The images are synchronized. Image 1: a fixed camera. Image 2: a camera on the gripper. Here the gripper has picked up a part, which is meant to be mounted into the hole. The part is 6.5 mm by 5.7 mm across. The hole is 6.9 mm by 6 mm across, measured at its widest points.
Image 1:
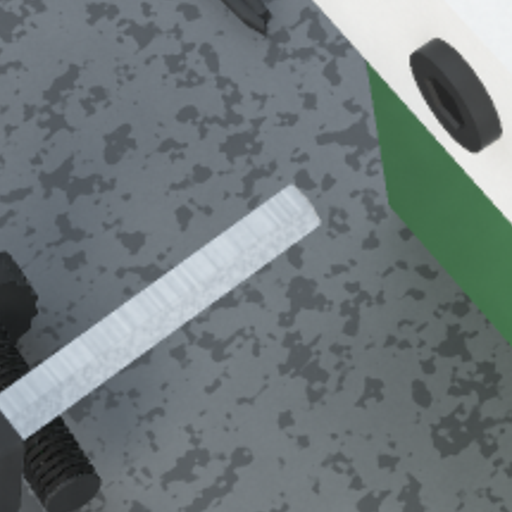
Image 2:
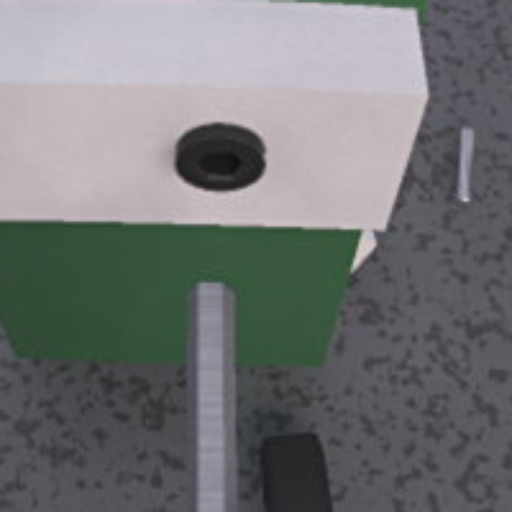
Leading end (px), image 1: (305, 204)
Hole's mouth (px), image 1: (445, 103)
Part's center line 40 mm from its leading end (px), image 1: (20, 410)
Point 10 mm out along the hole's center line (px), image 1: (375, 149)
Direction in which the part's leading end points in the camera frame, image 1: [0.77, -0.60, 0.23]
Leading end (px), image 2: (210, 290)
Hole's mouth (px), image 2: (220, 166)
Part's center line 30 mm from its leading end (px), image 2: (211, 495)
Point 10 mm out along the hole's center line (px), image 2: (218, 222)
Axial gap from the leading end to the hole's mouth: 20 mm
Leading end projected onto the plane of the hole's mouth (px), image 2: (214, 178)
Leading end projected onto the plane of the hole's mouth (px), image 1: (442, 112)
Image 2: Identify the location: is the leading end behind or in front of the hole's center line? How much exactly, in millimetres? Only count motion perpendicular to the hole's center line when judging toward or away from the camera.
Behind, 3 mm
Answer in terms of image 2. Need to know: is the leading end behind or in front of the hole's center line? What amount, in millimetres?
Behind, 3 mm
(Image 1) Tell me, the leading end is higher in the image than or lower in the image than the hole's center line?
Lower
